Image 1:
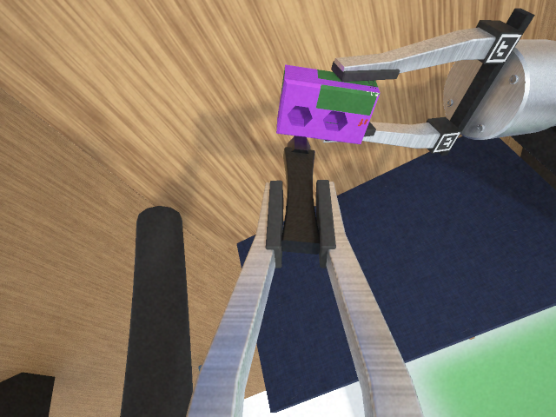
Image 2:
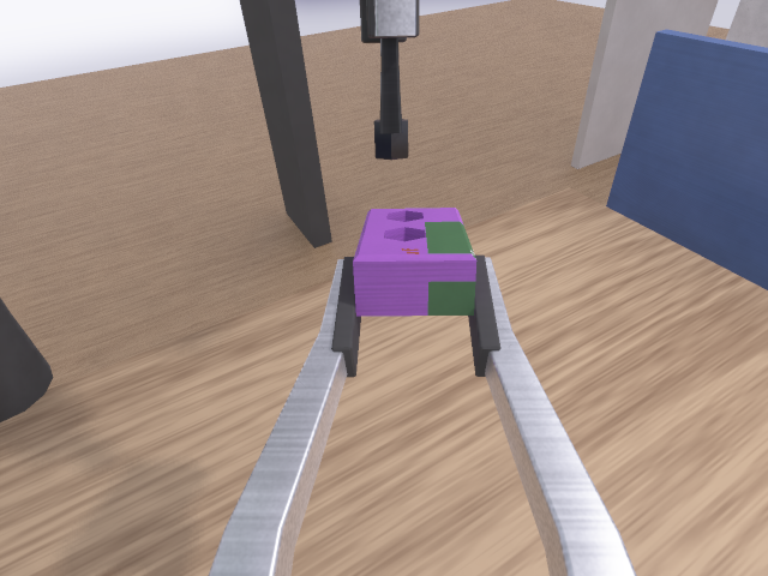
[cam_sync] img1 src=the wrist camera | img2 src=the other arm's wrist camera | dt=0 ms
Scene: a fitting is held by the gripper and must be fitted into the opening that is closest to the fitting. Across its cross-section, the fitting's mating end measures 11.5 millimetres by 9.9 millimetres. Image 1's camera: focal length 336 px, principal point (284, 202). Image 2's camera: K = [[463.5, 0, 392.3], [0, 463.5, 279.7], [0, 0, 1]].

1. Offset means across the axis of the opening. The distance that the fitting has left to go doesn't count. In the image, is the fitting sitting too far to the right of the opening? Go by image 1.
No

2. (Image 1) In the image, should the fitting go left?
No

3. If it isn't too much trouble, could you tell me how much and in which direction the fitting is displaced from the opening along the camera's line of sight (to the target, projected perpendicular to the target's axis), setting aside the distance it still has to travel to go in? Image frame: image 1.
4 mm away from the camera

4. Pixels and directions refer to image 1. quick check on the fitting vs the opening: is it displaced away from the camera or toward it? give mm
away from the camera, 4 mm

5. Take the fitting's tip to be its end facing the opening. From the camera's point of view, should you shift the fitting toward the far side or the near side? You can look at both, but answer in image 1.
The near side
